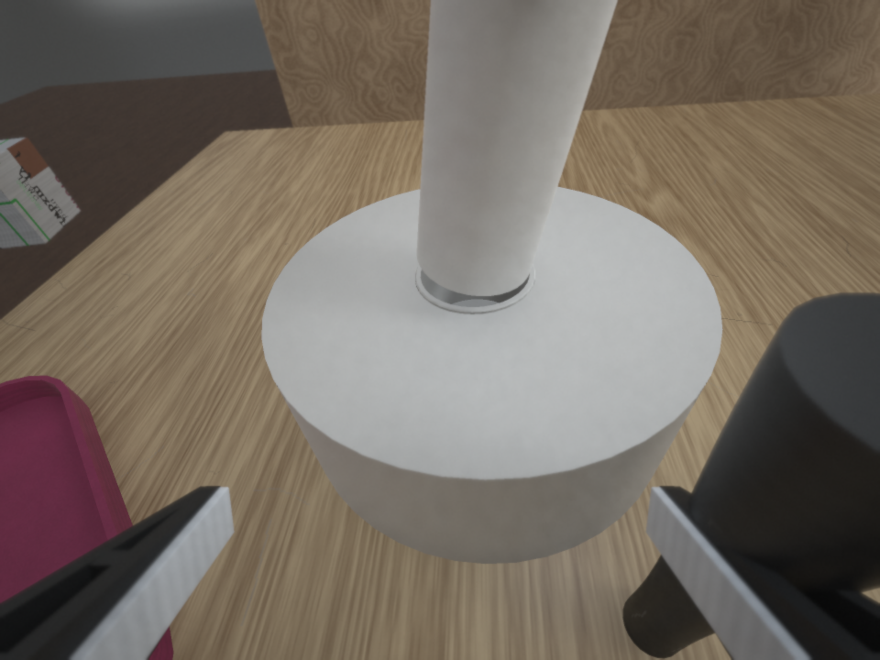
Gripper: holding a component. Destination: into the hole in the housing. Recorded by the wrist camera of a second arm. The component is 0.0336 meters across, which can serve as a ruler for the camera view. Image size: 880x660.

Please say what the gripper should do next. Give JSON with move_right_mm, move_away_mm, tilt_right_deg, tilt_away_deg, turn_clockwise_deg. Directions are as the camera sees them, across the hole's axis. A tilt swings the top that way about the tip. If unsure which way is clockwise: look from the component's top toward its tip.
{"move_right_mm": 0.1, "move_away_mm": 7.1, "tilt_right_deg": -10, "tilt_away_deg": 4, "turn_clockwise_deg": 0}

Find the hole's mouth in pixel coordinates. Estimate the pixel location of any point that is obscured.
[474, 271]

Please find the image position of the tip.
[473, 256]

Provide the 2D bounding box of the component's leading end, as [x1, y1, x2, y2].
[417, 222, 530, 296]

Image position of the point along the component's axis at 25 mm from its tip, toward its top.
[488, 176]

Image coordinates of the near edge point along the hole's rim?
[475, 307]

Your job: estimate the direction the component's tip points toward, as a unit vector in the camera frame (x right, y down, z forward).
[-0.09, 0.66, 0.74]

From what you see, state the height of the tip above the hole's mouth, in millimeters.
10.7

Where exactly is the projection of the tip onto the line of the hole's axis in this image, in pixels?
[473, 242]

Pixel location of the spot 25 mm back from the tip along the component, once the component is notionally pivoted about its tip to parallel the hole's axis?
[471, 172]

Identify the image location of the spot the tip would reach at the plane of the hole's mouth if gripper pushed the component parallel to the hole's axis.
[474, 285]
